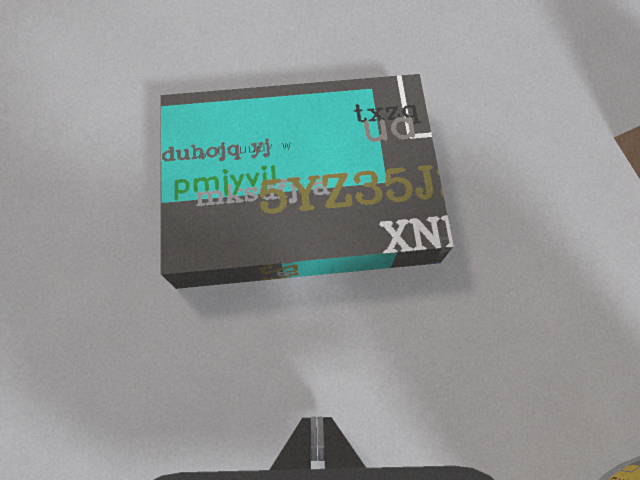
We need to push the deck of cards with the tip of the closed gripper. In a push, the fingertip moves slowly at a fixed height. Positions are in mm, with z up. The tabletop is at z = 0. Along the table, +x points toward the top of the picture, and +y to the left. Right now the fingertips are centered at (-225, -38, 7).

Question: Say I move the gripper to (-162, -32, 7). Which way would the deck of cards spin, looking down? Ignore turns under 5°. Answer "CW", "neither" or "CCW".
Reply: neither
